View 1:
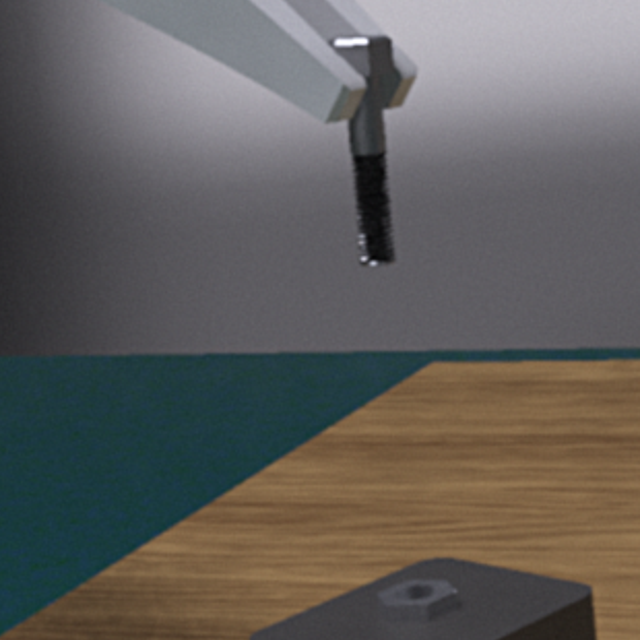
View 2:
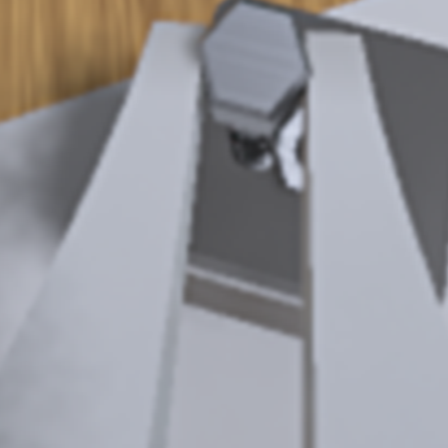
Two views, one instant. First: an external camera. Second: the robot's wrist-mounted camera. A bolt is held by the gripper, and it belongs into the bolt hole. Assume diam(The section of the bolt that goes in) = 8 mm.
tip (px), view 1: (378, 263)
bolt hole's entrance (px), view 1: (416, 592)
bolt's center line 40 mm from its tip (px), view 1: (362, 77)
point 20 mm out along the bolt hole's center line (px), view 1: (406, 500)
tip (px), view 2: (254, 141)
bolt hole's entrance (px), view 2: (315, 150)
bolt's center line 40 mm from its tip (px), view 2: (254, 74)
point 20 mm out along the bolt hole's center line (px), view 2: (321, 132)
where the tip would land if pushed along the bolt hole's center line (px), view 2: (252, 205)
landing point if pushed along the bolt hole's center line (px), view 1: (410, 568)
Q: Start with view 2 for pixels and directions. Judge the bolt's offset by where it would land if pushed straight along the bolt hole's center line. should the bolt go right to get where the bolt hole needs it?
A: yes
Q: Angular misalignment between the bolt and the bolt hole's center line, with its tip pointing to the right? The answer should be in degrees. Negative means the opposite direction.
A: 1
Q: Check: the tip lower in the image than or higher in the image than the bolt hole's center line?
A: lower
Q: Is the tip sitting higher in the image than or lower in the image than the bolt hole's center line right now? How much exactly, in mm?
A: lower, 10 mm
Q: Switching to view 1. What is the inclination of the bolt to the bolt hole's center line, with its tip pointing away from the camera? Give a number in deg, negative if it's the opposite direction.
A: 0
